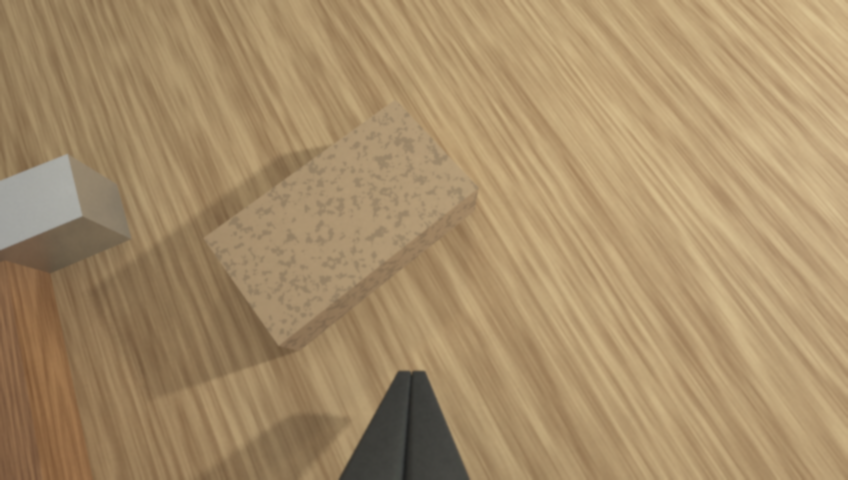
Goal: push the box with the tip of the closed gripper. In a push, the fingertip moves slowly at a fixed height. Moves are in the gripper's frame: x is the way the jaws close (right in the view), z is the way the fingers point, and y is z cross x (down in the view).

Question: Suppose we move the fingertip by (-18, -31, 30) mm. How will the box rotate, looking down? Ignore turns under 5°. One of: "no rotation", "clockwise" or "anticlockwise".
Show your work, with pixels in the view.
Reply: The push goes from (412, 379) to (358, 249).
In the view, it goes mostly up.
The center of mass is at (348, 223). Projected to the push's height, it's at (345, 220).
The push's line passes through the center of mass.
Pushing up, through the center of mass, slides it with almost no turn.
Answer: no rotation
